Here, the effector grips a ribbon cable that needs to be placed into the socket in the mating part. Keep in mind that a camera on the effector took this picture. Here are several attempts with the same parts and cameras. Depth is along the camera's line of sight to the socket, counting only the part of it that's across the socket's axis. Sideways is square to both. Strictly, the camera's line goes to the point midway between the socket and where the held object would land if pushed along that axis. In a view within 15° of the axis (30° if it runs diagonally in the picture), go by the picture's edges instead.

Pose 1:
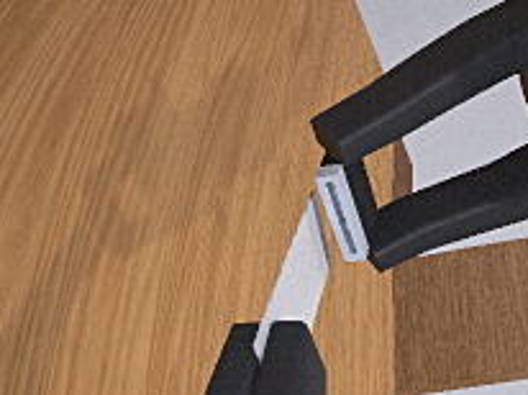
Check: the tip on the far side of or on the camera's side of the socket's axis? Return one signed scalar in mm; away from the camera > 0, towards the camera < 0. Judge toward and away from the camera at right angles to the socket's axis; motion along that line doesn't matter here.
2.7
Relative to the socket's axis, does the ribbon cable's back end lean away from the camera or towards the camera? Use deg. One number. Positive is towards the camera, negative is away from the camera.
2
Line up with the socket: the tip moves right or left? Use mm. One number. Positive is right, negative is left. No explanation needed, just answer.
4.4

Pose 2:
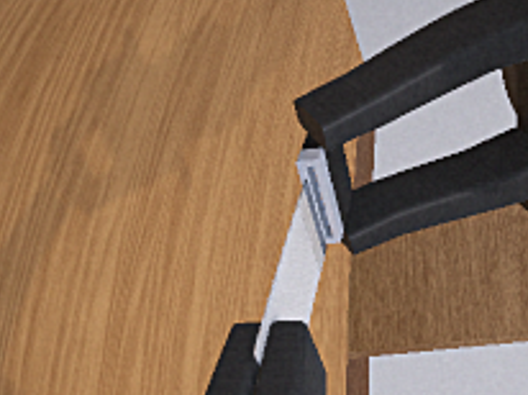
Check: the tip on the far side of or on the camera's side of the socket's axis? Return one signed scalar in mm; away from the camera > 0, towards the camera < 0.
0.0
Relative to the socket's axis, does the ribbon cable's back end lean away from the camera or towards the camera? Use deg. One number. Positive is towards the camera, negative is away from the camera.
0
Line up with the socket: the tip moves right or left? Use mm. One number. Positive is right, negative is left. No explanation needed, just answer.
0.0

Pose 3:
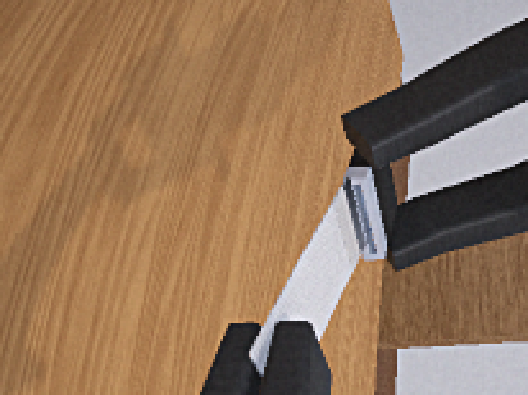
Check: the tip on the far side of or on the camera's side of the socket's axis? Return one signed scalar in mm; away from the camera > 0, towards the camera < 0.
-5.6
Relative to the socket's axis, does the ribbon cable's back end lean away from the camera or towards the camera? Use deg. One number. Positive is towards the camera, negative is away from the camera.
-5
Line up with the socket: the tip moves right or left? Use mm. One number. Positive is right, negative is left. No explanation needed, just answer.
2.7
